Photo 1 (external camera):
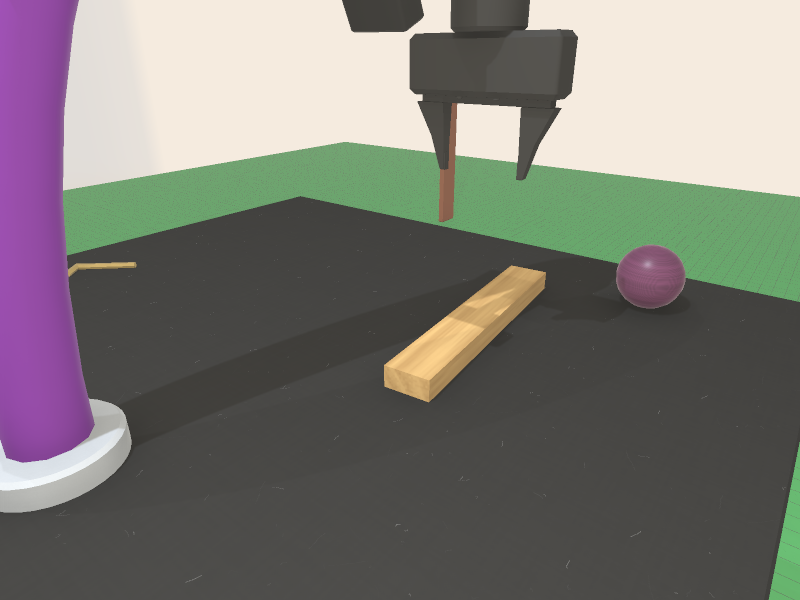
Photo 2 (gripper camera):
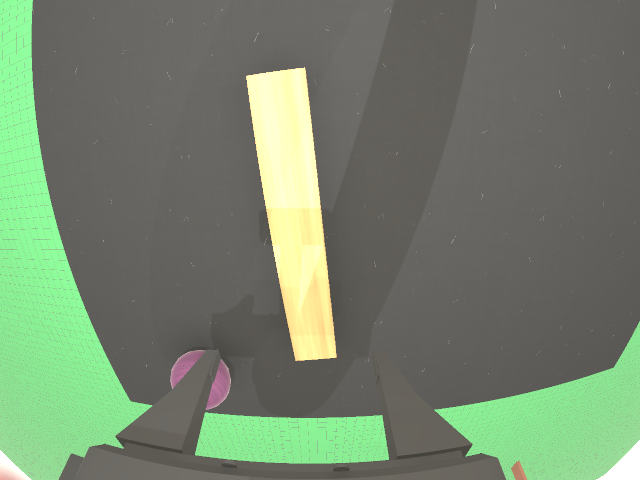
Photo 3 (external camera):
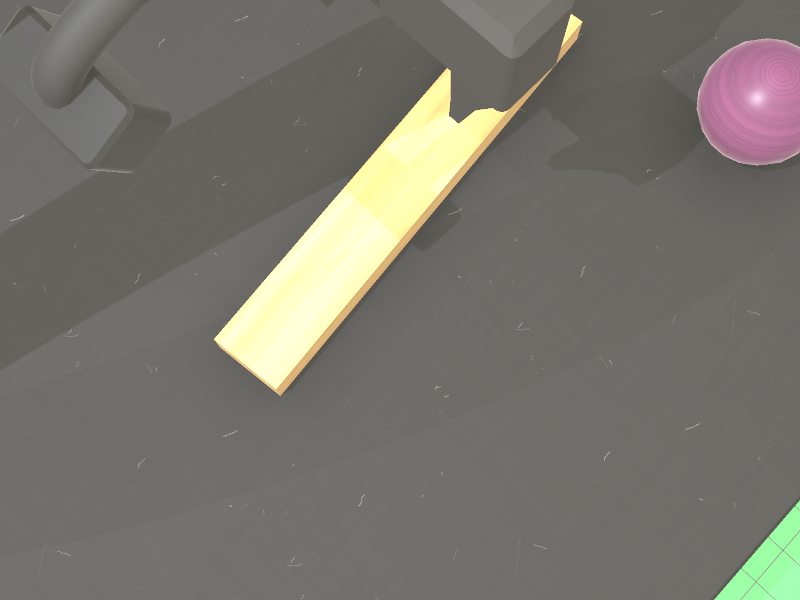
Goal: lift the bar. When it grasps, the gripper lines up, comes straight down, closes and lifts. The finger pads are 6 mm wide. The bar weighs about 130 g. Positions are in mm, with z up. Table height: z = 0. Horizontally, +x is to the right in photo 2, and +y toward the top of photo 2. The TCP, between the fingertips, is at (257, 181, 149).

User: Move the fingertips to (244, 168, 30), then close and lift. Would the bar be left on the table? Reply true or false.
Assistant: true
